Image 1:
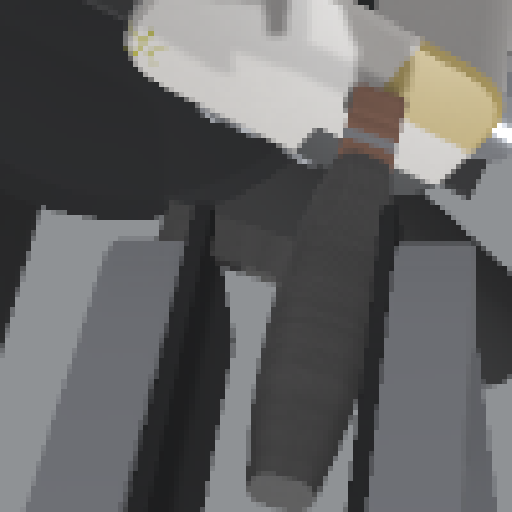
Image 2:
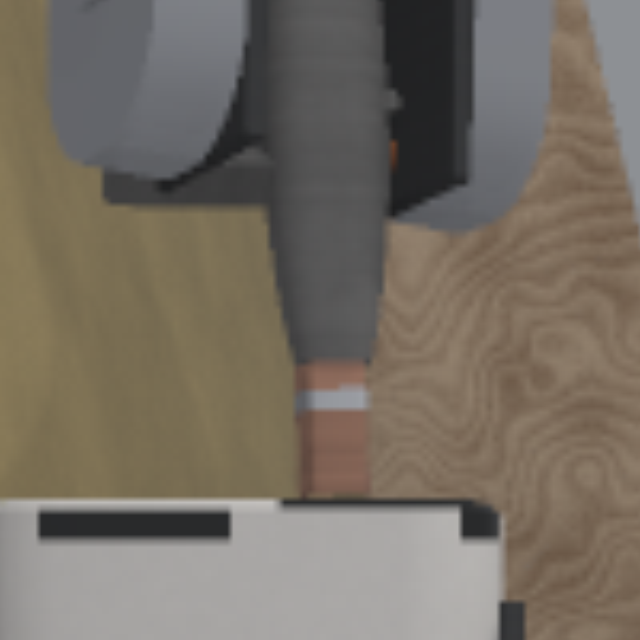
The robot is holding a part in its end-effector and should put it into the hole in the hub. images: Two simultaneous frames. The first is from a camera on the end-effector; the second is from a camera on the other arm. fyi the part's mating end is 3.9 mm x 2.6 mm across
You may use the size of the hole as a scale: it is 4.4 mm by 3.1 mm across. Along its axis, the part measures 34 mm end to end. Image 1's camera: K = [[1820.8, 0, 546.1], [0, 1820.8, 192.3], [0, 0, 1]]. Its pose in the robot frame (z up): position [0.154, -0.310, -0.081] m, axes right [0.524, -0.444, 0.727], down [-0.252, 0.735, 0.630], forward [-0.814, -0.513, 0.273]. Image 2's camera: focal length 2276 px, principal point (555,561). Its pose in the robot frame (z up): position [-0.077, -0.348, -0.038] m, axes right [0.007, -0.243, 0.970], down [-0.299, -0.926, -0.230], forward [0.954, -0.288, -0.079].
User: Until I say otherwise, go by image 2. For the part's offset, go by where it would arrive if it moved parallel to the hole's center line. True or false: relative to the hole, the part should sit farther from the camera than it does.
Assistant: False

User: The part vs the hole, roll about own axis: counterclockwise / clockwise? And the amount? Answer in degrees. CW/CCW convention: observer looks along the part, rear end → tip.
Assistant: Can't tell exactly from this view: probably between 4.0° clockwise and 27.0° counterclockwise. I'd look again from closer, or from another side.
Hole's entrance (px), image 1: (370,106)
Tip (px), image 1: (378,101)
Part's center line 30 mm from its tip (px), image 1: (295,436)
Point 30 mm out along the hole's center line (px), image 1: (304,444)
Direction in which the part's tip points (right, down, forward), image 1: [0.11, -0.72, 0.69]
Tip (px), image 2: (337,495)
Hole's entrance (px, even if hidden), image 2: (336,506)
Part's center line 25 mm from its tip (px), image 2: (320,35)
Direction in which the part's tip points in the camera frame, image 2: [0.04, 1.00, -0.02]
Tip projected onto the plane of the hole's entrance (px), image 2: (337,507)
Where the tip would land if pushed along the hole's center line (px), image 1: (379,95)
